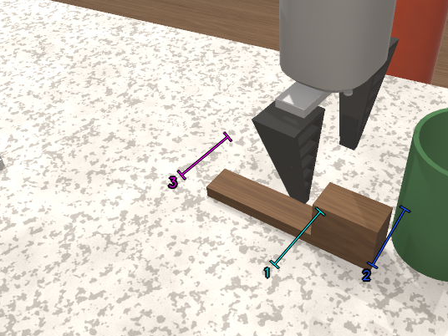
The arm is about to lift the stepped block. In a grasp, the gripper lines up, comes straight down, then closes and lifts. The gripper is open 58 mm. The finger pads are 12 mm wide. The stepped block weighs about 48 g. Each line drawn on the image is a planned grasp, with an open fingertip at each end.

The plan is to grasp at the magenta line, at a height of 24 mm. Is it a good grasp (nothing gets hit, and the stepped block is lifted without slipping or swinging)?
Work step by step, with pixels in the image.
Open fingertips: (181, 174) and (227, 136)
Way in: clear.
Between the pads: nothing. They close 104 mm to the side of it.
Answer: No.
